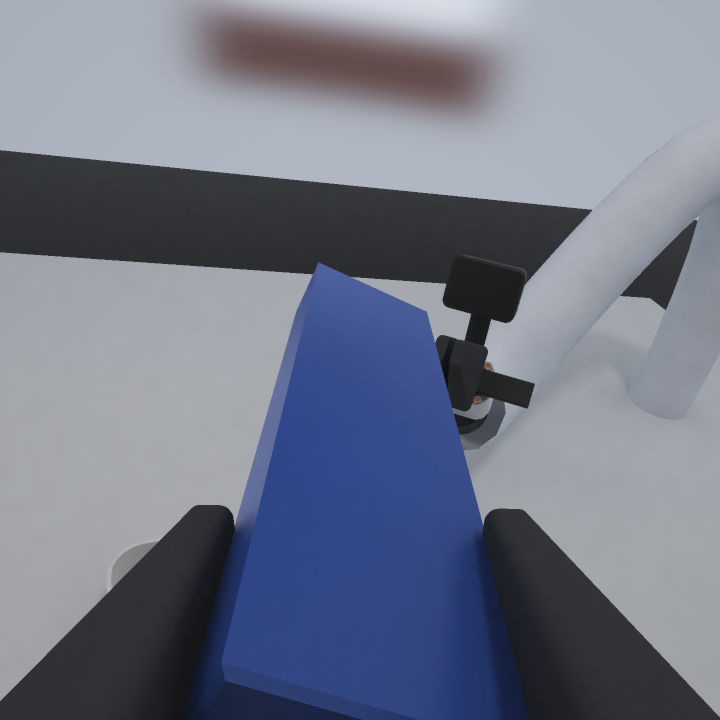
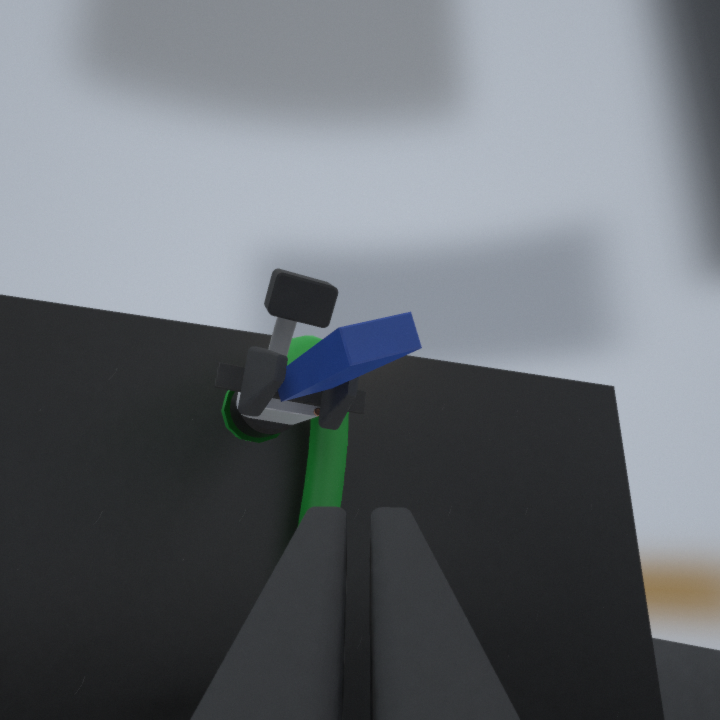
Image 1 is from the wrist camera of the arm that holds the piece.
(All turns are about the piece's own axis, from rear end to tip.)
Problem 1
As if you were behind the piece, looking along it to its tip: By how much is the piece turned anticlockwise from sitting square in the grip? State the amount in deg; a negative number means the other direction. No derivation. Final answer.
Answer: -25
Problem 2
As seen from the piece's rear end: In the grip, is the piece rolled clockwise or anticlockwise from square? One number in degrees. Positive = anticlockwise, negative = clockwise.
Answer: -25
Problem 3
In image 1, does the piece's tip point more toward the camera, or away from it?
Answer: away
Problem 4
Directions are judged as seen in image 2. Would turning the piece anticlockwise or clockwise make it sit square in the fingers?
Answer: clockwise
